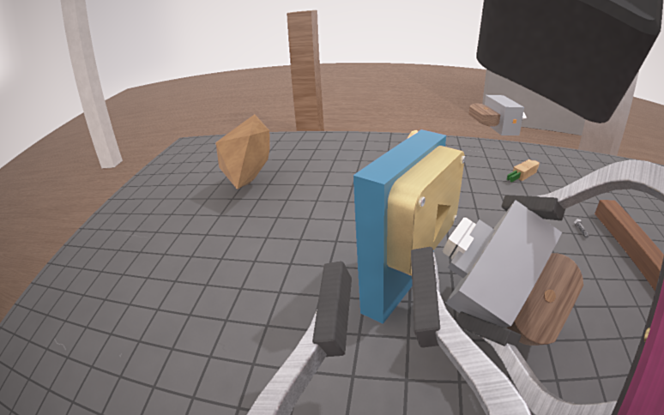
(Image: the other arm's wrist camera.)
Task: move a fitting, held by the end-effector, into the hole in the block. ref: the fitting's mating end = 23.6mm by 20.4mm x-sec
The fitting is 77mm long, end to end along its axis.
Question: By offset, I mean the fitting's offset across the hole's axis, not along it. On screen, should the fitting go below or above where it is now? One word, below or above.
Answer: above

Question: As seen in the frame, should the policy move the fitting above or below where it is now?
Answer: Above

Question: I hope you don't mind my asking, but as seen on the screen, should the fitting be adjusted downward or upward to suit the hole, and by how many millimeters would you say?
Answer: Upward, 7.5 mm

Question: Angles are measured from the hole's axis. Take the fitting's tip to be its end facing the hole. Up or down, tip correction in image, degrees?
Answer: Down 15°

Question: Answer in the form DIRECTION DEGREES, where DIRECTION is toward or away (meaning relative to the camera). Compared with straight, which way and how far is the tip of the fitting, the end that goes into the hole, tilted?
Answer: toward 11
